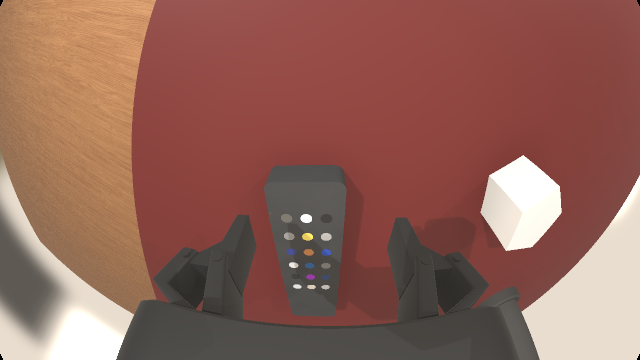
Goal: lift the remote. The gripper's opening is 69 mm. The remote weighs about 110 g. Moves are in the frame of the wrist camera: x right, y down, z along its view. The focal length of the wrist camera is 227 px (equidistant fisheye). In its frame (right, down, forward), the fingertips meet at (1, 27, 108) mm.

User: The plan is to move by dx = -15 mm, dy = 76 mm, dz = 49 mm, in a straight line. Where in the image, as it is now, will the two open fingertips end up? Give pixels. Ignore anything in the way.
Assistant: (259, 307) and (346, 311)

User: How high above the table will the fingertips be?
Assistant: 42 mm

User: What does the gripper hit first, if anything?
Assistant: Nothing

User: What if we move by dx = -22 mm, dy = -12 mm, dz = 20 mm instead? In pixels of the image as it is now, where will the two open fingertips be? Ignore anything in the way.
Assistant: (227, 203) and (342, 207)

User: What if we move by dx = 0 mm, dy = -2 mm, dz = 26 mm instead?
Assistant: (264, 219) and (378, 221)
